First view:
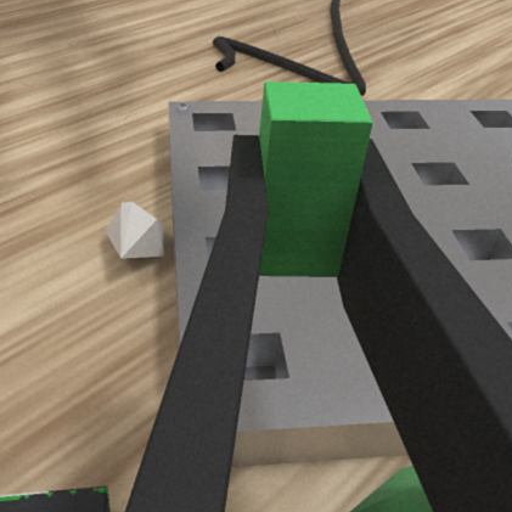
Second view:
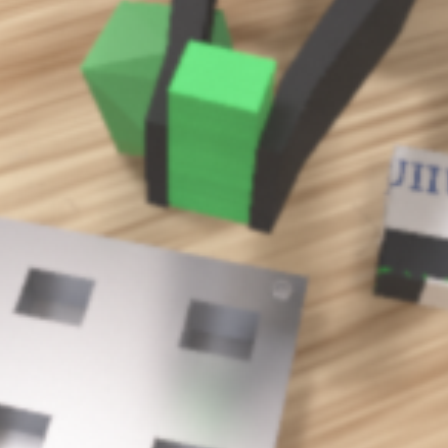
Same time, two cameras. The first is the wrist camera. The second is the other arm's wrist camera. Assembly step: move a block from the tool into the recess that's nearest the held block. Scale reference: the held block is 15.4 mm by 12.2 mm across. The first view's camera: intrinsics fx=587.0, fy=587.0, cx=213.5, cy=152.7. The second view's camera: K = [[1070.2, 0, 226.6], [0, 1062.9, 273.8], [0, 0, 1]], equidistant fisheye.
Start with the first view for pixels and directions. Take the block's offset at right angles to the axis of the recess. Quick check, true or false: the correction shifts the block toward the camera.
False
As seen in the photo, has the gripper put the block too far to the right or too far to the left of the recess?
It has put it too far to the right.
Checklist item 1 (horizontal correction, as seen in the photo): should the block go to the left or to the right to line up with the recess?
Left
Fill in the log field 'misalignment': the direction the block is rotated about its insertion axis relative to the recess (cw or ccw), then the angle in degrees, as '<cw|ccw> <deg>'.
cw 4.1
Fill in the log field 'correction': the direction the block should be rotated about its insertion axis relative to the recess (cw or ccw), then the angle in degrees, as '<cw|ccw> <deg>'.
ccw 4.1
